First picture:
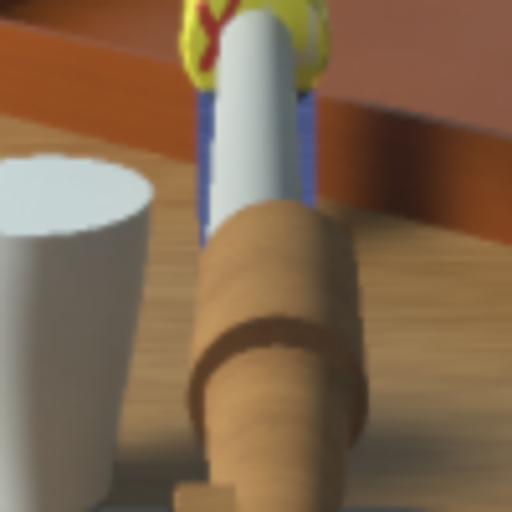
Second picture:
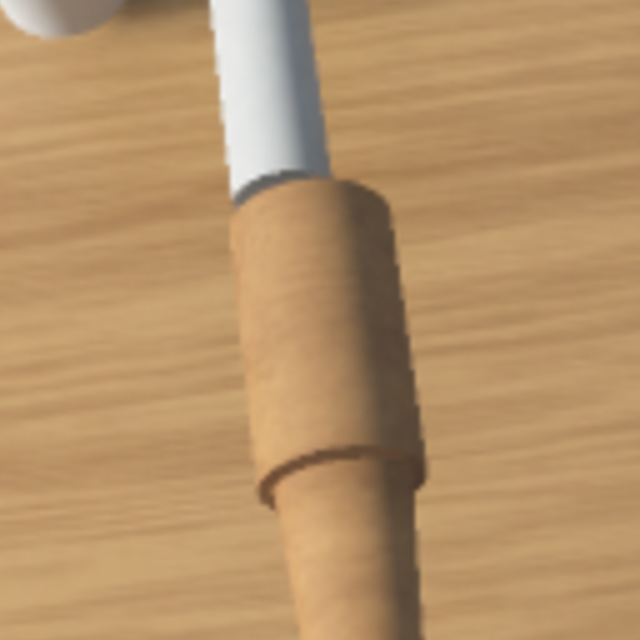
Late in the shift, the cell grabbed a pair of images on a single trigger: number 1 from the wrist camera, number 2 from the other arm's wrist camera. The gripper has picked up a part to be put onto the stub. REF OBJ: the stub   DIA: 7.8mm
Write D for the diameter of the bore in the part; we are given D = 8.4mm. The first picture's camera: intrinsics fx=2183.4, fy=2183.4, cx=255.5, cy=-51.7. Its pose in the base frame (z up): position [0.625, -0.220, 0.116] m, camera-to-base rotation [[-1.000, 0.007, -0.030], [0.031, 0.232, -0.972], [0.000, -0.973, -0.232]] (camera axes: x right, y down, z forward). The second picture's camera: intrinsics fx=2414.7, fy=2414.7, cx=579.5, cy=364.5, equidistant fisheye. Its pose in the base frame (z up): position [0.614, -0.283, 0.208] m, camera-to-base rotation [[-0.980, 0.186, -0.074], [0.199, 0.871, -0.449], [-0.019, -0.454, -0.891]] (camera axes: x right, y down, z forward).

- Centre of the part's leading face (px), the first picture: (278, 273)
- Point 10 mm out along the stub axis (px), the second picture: (298, 312)
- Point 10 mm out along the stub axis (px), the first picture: (255, 313)
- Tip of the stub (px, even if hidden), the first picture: (255, 262)
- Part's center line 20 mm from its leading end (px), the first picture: (278, 387)
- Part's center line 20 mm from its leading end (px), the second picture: (339, 459)
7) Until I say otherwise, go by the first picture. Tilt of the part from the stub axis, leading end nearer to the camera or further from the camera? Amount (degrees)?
0.9° nearer
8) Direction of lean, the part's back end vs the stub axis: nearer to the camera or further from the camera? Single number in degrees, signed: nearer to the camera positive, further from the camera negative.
-0.9
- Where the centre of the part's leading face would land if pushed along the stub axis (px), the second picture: (306, 194)
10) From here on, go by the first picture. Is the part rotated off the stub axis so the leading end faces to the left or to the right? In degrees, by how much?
0.7° right
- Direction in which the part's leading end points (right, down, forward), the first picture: [0.01, -0.25, 0.97]
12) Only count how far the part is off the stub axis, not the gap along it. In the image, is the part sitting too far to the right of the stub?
Yes
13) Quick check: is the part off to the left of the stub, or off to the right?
It's off to the right.
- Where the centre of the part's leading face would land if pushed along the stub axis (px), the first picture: (278, 262)
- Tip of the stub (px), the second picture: (283, 198)
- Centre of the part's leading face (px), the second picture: (309, 219)
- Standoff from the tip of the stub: 2.2 mm
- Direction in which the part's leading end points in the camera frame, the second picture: [-0.16, -0.89, 0.44]
